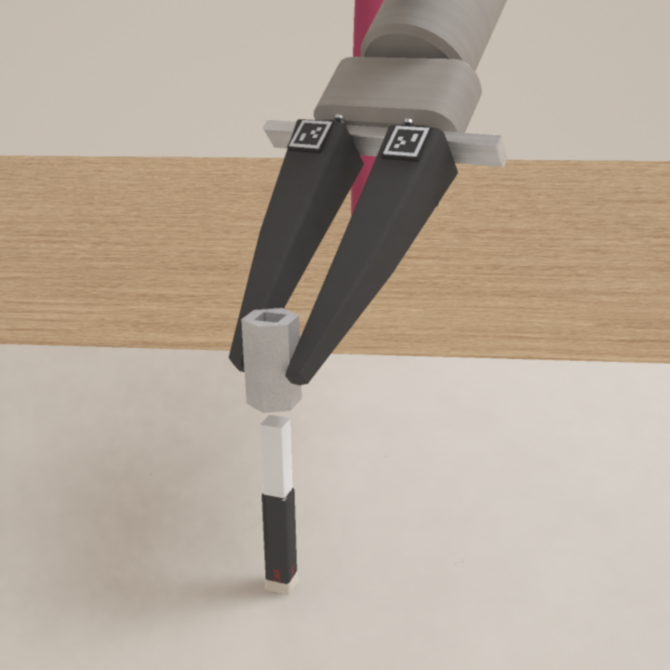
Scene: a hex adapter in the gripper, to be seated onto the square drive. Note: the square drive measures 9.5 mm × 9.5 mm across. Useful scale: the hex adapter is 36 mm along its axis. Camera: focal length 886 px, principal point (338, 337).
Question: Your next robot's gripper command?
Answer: It's lined up and straight, so slide it straight on.

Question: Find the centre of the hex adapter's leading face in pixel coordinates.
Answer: (274, 401)

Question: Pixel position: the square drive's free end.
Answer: (275, 421)

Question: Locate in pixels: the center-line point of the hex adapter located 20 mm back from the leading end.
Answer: (272, 355)

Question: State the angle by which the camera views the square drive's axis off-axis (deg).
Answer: 63

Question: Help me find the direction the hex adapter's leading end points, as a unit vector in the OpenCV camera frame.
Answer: [0.01, 0.93, 0.36]

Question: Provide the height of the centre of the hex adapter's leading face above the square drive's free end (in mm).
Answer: 9

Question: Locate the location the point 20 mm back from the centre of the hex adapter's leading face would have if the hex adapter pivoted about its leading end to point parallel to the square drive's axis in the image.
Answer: (272, 355)

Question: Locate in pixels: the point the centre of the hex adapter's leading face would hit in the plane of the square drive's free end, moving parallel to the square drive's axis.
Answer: (275, 421)

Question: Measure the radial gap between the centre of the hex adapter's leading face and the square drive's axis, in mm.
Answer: 0
